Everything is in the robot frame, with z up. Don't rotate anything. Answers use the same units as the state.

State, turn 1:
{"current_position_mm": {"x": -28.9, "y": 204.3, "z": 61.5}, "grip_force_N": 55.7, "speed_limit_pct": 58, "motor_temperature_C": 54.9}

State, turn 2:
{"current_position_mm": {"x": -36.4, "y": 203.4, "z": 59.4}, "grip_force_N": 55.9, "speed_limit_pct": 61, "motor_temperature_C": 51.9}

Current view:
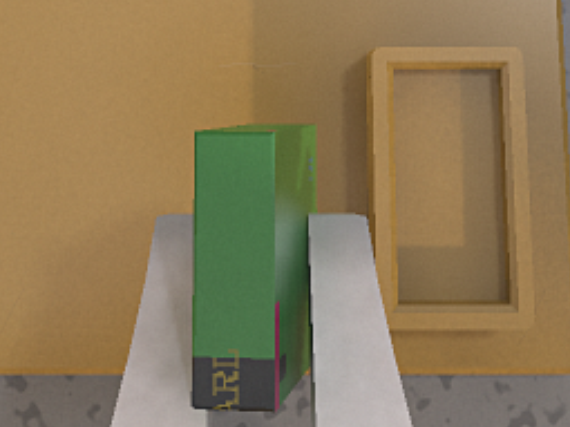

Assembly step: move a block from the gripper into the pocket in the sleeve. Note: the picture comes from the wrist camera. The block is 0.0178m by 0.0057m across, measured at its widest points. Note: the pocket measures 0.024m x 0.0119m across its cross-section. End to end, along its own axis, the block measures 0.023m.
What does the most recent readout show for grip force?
55.9 N

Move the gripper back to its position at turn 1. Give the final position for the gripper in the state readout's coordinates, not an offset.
{"x": -28.9, "y": 204.3, "z": 61.5}
